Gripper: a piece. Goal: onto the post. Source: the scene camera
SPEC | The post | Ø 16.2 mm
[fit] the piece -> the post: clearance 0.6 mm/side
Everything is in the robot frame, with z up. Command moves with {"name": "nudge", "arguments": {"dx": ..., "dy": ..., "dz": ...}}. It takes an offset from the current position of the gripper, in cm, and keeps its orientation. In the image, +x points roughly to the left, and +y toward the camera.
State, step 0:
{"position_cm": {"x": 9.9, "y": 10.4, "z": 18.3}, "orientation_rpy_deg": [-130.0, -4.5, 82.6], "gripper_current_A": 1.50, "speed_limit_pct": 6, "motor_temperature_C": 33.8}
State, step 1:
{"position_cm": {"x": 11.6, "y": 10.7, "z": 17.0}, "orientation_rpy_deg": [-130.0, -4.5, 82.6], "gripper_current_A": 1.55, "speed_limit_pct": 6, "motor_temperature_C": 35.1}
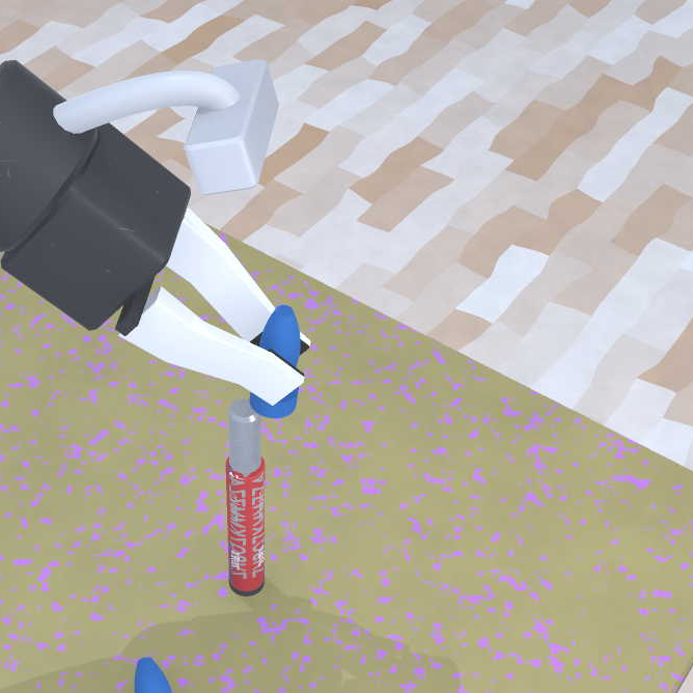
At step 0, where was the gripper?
{"x": 9.9, "y": 10.4, "z": 18.3}
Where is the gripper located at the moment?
{"x": 11.6, "y": 10.7, "z": 17.0}
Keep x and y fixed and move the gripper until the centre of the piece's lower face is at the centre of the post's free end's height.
{"name": "nudge", "arguments": {"dx": 0.0, "dy": 0.0, "dz": -0.1}}
